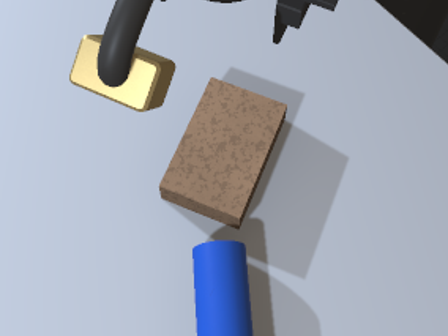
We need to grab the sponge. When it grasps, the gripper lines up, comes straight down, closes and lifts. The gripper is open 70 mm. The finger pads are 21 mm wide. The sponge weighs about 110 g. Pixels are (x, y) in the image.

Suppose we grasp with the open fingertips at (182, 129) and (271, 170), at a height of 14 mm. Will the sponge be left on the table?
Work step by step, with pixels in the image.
Way in: clear.
The fingers overlap it by 11 mm from their tips.
Width at the pads: 59 mm
Once gripped, the pads press on it head-on.
Weight: about 110 g
Center of mass: (224, 151), 1 mm horizontally from the middle of where it's gripped
The pads can hold that.
Answer: No.
